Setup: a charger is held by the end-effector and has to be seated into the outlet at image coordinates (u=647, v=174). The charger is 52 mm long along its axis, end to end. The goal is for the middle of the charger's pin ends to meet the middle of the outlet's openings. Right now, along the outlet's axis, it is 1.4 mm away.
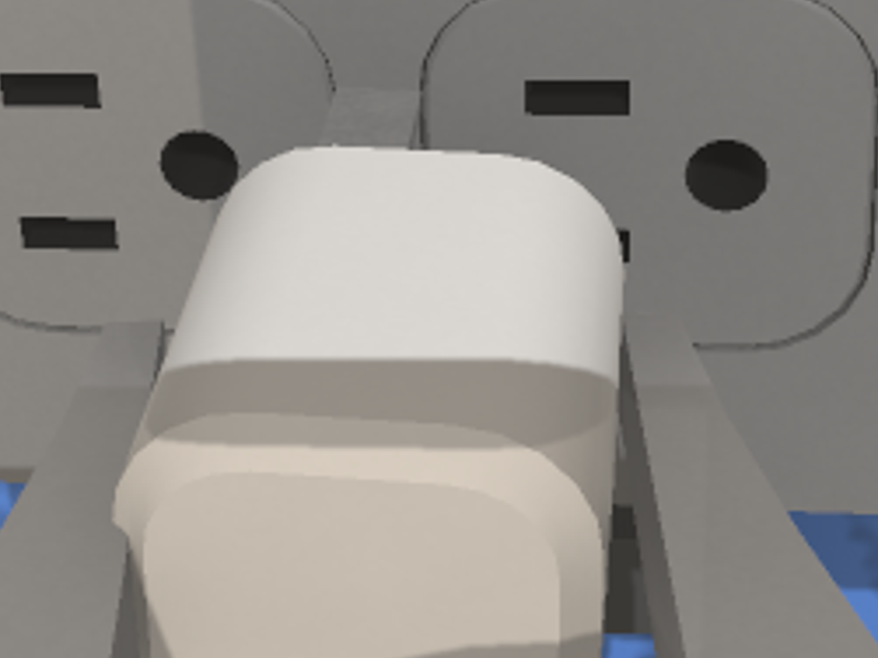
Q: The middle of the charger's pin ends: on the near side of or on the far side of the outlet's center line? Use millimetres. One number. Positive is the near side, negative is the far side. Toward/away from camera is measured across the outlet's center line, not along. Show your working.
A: Leading end at (449, 173), outlet at (647, 174)
Gap along the axis ≈ 1.4 mm
Pushed straight in, it lands at (451, 164)
Its miss has a component of 16.2 px to the far side
Scale that way ≈ 11.56 px/mm
Offset = 16.2 / 11.56 = 1.4 mm
Answer: -1.4
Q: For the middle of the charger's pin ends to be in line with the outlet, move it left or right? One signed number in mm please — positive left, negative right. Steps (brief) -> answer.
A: Leading end at (449, 173), outlet at (647, 174)
Gap along the axis ≈ 1.4 mm
Pushed straight in, it lands at (451, 164)
Its miss has a component of 195.3 px left
Scale that way ≈ 13.36 px/mm
Offset = 195.3 / 13.36 = 14.6 mm
Answer: -14.6
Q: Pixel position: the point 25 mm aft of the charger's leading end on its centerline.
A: (409, 364)
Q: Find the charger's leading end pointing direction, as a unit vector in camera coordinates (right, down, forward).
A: [0.12, -0.46, 0.88]
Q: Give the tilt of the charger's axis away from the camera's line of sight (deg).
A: 31
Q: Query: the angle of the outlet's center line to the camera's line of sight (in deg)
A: 30
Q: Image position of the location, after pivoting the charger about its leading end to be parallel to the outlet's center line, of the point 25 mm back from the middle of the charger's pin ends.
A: (409, 364)
